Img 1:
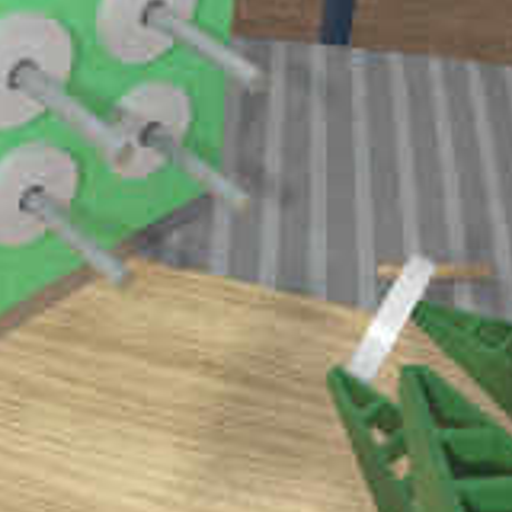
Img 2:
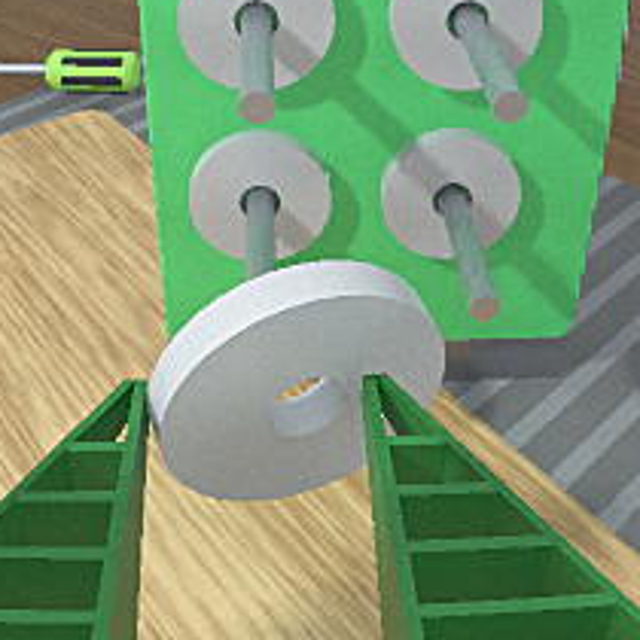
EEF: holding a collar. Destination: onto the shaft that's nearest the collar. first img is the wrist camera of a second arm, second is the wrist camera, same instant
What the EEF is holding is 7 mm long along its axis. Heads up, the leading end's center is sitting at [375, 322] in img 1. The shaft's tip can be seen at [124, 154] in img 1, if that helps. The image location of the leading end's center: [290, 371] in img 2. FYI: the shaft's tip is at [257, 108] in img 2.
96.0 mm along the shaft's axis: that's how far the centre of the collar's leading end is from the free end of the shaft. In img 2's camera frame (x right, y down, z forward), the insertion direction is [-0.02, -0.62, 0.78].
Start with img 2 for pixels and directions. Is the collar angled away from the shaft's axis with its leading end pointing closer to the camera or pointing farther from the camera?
closer
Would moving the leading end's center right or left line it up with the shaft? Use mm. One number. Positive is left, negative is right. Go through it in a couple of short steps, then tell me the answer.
Leading end at [290, 371], shaft at [257, 108]
Gap along the axis ≈ 96.0 mm
Pushed straight on, it lands at [275, 82]
Its miss has a component of 18.7 px right
Scale that way ≈ 4.58 px/mm
Offset = 18.7 / 4.58 = 4.1 mm
So: 4.1
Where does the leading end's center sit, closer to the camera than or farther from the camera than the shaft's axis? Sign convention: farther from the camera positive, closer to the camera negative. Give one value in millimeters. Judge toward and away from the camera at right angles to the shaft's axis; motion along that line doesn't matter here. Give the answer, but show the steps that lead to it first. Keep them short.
Img 2: leading end at [290, 371], shaft at [257, 108]
Img 1: leading end at [375, 322], shaft at [124, 154]
Let g be the gap along the axis, d the offset away from img 2's camera, and s the offset to the right in img 2
s ≈ 4.1 mm
In img 2 it looks 36.7 mm out along the axis: 0.44 g + 0.9 d - 0.02 s = 36.7
In img 1 it looks 76.6 mm out along the axis: 0.81 g + 0.48 d + 0.33 s = 76.6
Solving: g = 96.7 mm, d = -6.4 mm
So: -6.4
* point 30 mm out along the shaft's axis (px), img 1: [191, 208]
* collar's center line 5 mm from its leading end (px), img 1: [391, 331]
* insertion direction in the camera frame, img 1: [-0.67, -0.59, 0.45]
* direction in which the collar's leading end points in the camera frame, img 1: [-0.85, -0.50, 0.17]
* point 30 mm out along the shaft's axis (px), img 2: [258, 175]
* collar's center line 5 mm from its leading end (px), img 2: [302, 398]
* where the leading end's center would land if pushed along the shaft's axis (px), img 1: [134, 133]
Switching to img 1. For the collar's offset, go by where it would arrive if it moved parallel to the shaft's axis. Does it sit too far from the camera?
No.
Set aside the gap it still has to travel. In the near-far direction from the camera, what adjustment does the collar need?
Move it farther from the camera.
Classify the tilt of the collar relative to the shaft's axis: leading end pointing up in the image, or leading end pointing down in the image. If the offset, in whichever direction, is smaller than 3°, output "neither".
down
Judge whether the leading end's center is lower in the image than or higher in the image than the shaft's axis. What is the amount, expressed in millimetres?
higher, 6.9 mm
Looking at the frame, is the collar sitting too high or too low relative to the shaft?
Too high
